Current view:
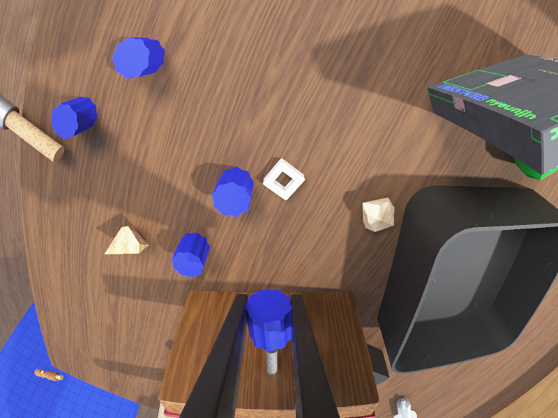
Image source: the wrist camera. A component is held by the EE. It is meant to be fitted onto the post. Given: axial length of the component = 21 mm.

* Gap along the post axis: 14.9 mm
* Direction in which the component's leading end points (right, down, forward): [0.04, 0.87, 0.49]
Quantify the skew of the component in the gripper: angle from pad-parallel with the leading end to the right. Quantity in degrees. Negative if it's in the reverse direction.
2.1
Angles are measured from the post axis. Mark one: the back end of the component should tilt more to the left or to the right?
right
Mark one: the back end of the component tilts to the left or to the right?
left
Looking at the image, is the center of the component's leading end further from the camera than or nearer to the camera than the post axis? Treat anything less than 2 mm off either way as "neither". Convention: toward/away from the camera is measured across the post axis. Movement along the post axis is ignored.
neither
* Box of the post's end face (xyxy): [266, 344, 277, 353]
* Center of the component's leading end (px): (271,334)
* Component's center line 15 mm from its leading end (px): (269,313)
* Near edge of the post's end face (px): (271,353)
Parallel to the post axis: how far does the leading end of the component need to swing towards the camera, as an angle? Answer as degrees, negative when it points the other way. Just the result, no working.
0.1
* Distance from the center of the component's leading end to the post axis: 1.5 mm
